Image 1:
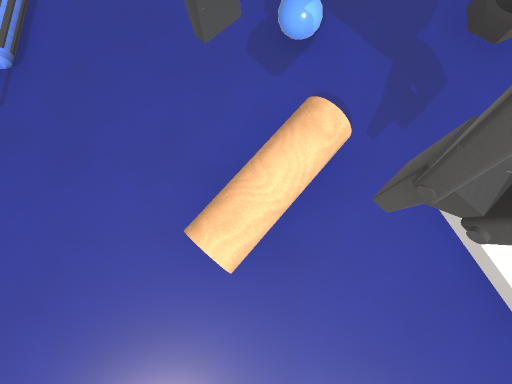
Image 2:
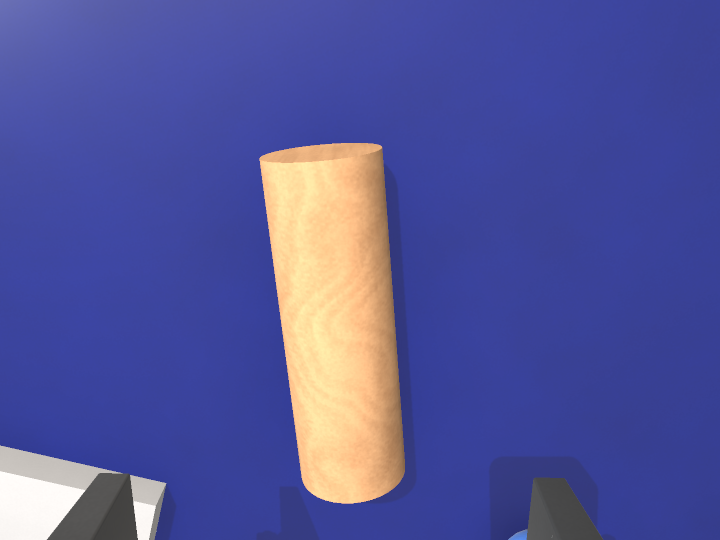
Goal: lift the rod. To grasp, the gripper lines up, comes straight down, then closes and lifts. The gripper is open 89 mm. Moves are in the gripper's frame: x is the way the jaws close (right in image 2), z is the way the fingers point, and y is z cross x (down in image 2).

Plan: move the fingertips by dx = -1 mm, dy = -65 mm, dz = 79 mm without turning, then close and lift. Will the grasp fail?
No

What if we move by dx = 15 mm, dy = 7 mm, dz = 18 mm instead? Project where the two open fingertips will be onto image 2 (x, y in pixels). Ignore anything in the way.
(220, 486) and (569, 490)

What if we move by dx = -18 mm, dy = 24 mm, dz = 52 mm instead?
(139, 460) and (422, 463)

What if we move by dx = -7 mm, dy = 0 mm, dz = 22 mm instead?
(136, 454) and (481, 457)

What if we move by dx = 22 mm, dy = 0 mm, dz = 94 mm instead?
(283, 338) and (526, 340)

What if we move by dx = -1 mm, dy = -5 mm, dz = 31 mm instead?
(167, 420) and (499, 423)
